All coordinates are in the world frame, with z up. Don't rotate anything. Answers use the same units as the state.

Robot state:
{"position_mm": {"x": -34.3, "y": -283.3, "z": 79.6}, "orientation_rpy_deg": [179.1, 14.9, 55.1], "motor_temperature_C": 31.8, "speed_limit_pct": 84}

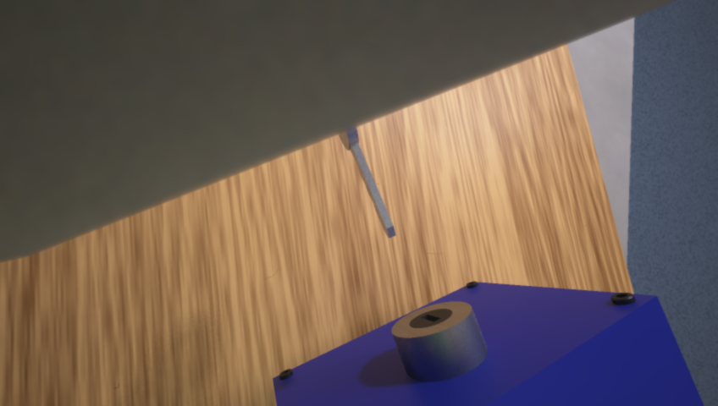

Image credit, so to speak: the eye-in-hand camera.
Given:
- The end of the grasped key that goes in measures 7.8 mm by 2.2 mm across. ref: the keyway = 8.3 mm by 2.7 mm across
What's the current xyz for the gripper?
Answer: {"x": -34.3, "y": -283.3, "z": 79.6}
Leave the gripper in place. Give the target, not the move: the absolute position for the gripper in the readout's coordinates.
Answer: {"x": -34.3, "y": -283.3, "z": 79.6}
